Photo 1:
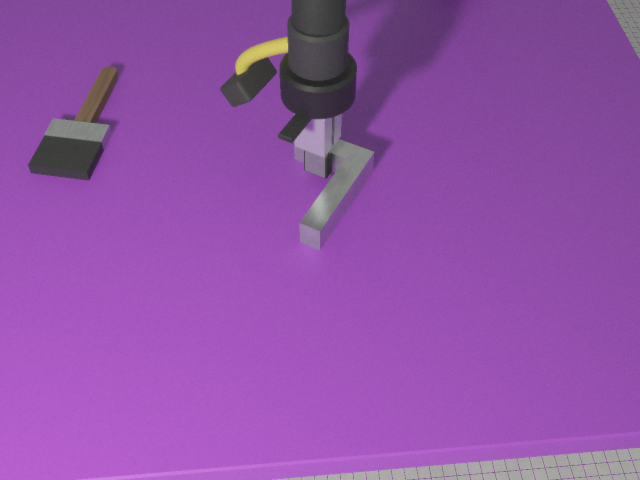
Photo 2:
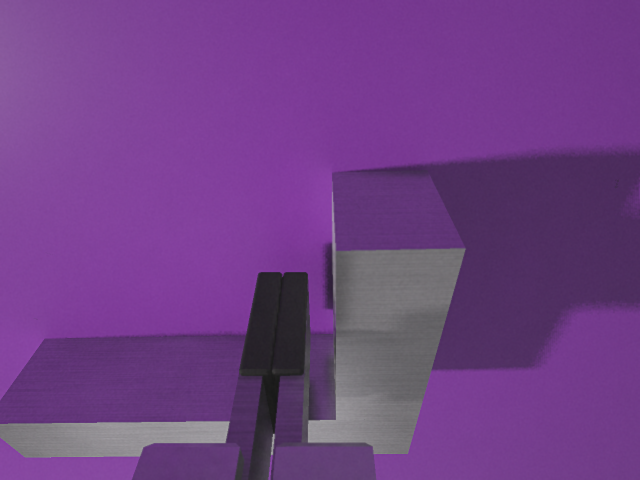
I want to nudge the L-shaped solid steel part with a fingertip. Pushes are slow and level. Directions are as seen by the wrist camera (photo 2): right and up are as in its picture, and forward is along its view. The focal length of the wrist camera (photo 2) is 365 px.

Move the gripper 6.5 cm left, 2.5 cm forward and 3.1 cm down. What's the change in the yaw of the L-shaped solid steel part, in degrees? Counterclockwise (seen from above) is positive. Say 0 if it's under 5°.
14

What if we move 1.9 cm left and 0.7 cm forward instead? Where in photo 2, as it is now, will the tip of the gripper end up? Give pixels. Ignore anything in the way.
(223, 301)
